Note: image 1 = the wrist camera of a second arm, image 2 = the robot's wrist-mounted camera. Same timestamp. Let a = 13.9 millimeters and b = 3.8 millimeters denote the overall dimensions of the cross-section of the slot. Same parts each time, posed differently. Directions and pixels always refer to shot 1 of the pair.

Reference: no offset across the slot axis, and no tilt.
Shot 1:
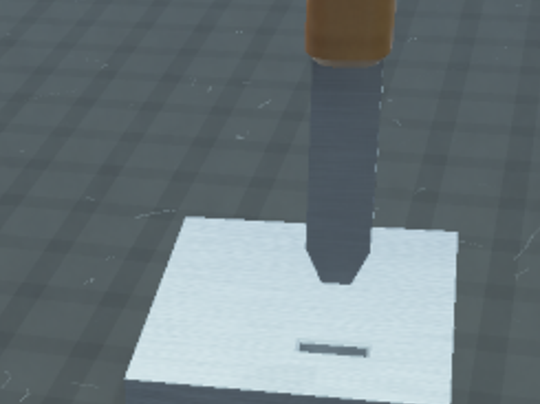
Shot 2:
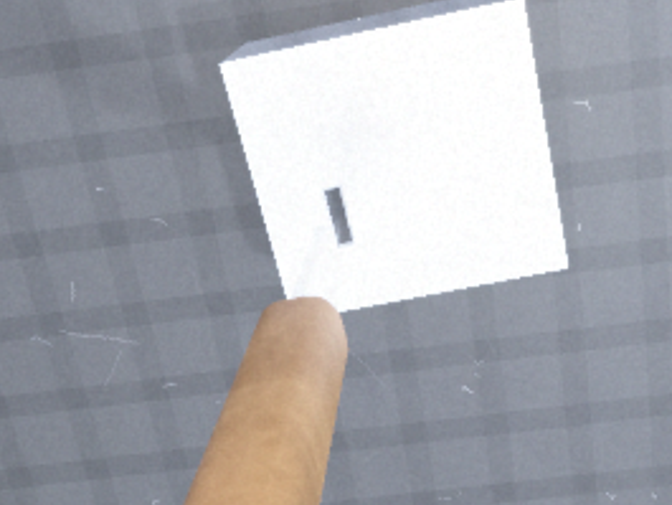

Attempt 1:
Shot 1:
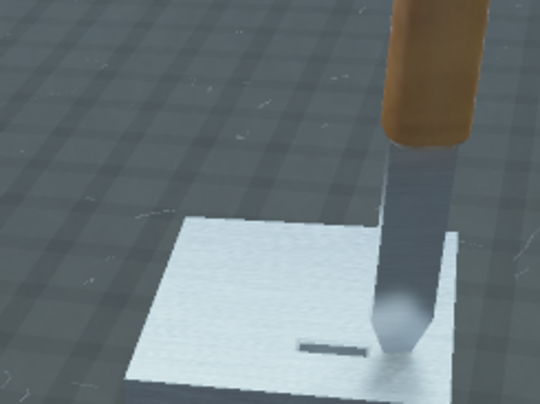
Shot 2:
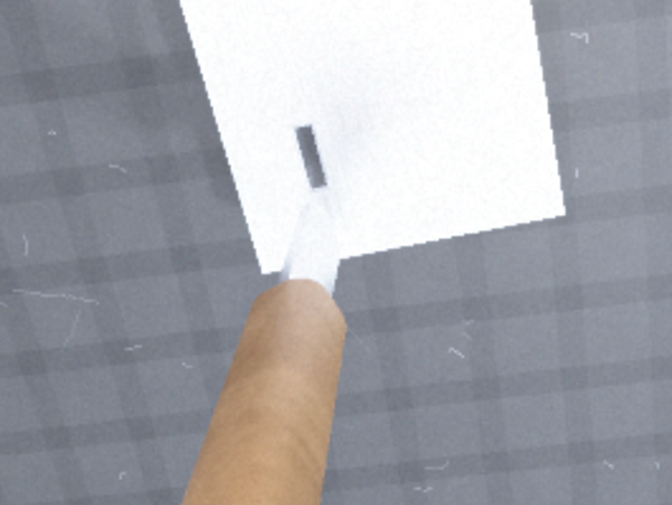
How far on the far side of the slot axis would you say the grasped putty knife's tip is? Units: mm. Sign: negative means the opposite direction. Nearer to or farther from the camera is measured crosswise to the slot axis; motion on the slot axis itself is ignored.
-1
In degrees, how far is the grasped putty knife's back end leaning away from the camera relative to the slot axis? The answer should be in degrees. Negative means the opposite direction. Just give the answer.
0
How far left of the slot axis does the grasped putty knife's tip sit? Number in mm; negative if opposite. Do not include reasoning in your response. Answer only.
-13
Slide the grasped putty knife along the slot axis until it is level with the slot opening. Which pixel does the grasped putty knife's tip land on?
(396, 352)
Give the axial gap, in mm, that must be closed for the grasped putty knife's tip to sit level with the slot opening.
0 mm

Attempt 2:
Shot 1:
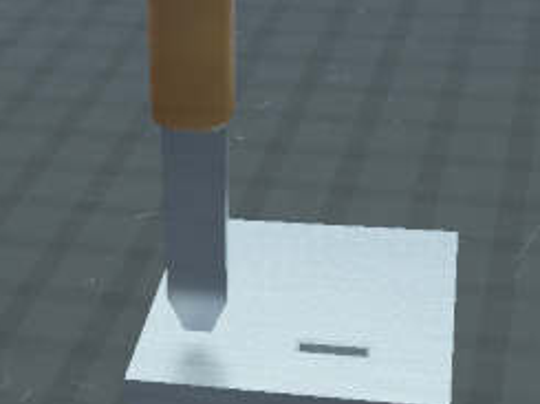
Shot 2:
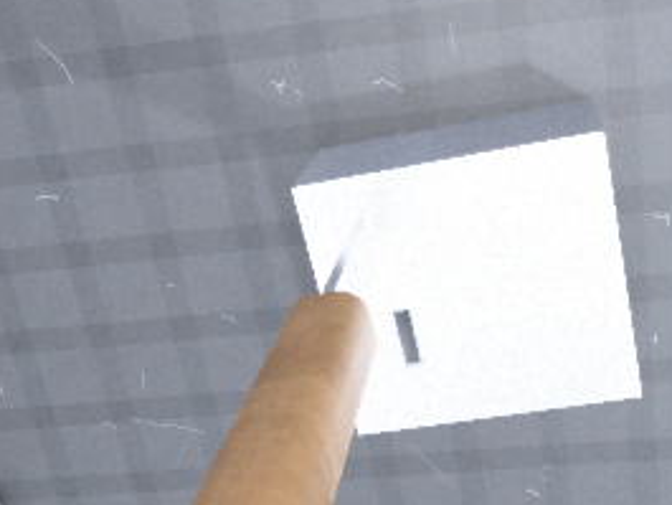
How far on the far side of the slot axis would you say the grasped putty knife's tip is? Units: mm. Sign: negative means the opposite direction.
+2
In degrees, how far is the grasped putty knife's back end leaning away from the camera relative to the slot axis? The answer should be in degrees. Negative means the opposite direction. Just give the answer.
0
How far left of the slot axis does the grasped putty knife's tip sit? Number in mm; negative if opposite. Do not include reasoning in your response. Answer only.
+28
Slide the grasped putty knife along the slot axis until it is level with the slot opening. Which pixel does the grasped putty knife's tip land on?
(198, 340)
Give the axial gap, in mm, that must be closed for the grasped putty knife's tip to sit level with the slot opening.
3 mm

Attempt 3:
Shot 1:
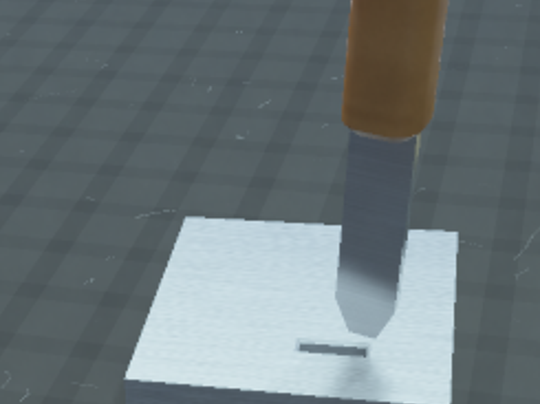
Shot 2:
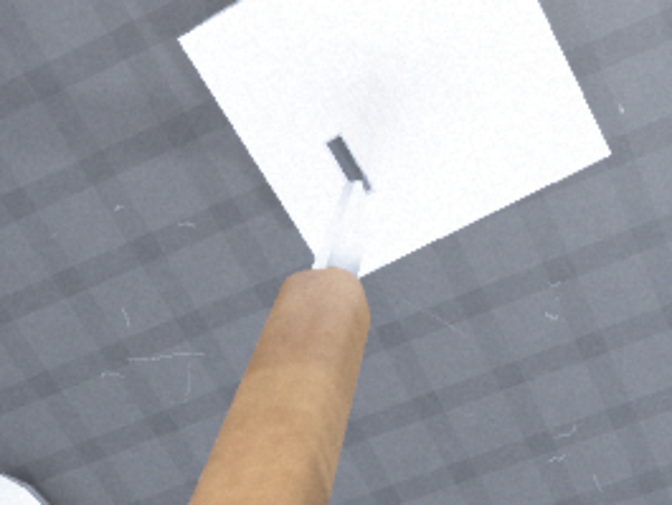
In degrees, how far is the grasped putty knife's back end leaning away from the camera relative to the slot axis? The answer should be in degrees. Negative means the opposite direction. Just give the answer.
-3
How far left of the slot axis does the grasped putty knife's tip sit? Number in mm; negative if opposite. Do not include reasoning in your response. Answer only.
-6
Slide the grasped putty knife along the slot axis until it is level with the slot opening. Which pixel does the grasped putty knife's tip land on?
(362, 348)
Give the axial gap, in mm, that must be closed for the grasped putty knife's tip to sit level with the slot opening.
4 mm
